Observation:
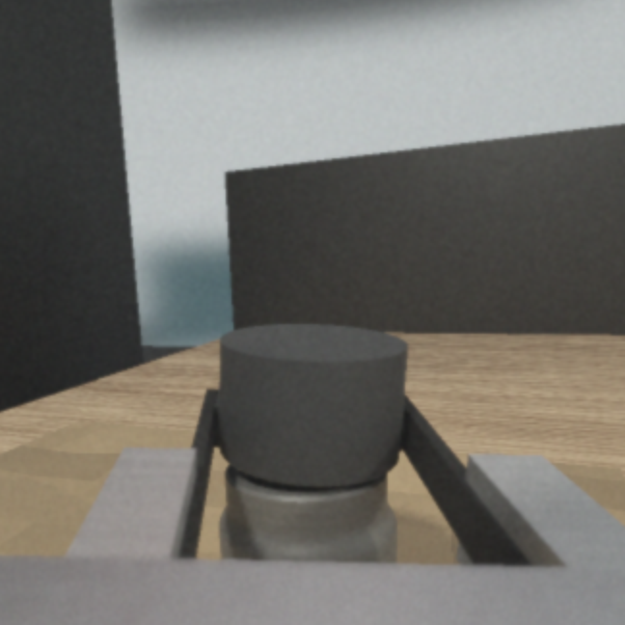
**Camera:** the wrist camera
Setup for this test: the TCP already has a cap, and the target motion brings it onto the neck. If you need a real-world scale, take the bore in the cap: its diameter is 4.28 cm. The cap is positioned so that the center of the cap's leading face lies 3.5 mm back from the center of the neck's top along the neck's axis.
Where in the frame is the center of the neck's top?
(304, 465)
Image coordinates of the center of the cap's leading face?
(307, 449)
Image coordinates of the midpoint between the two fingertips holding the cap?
(304, 409)
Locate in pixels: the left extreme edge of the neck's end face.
(228, 467)
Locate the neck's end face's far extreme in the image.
(304, 441)
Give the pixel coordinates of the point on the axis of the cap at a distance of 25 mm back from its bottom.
(311, 355)
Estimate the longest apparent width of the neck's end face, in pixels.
155 px
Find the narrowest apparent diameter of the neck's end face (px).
55 px
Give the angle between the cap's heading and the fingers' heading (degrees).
90 degrees
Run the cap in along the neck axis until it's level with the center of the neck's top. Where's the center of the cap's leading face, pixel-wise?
(308, 461)
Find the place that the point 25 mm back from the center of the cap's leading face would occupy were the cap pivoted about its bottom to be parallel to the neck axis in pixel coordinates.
(304, 354)
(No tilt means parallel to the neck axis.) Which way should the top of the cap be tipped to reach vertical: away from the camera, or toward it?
away
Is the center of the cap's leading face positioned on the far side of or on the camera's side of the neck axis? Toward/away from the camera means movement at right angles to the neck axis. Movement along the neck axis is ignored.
far side
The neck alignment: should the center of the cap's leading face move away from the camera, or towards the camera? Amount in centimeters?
towards, 0.29 cm
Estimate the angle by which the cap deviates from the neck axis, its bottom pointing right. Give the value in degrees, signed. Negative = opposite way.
-4
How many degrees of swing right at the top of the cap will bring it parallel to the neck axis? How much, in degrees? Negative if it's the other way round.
-4
